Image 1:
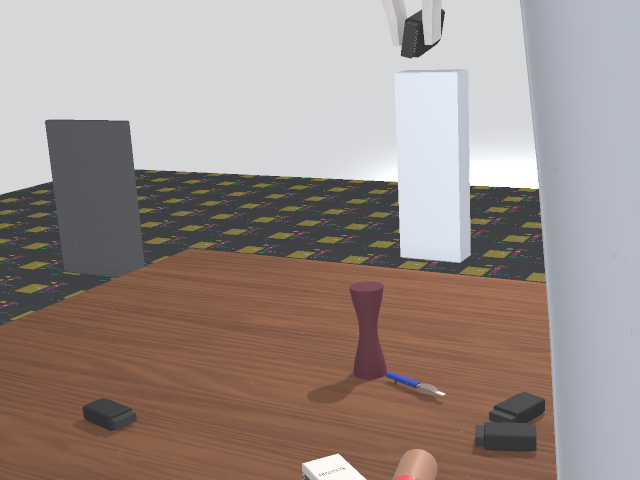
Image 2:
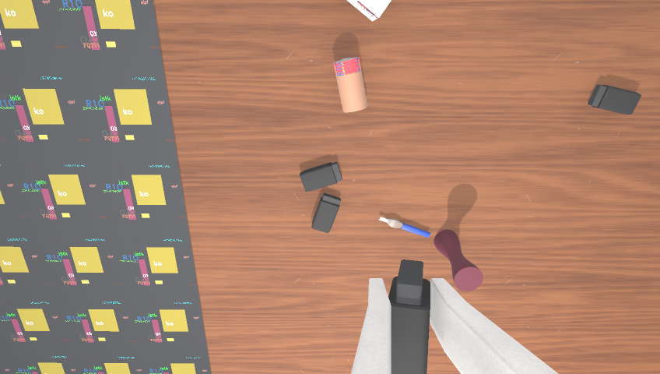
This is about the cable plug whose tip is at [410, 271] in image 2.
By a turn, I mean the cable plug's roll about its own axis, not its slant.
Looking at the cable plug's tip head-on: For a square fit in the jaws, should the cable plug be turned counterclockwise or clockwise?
counterclockwise
